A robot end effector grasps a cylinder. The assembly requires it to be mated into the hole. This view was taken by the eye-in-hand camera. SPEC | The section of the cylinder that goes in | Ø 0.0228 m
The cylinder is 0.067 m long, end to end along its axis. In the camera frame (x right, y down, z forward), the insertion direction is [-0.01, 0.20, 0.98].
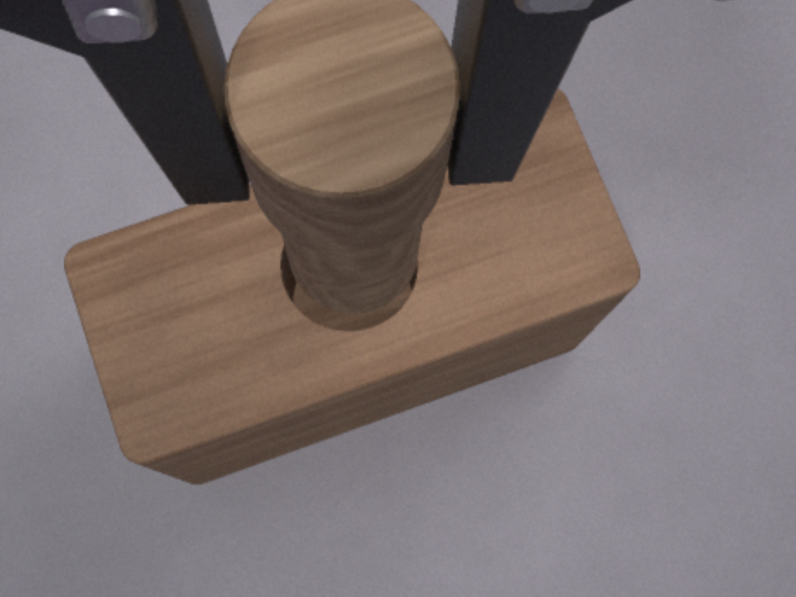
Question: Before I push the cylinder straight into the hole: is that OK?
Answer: Yes. It's lined up and straight, so slide it straight in.
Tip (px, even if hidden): (353, 254)
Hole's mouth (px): (349, 264)
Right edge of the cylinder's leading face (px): (405, 249)
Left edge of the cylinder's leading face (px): (301, 258)
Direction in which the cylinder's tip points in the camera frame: [-0.01, 0.20, 0.98]
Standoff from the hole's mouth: 7.3 mm
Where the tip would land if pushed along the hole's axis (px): (354, 265)
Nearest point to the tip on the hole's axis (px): (348, 252)
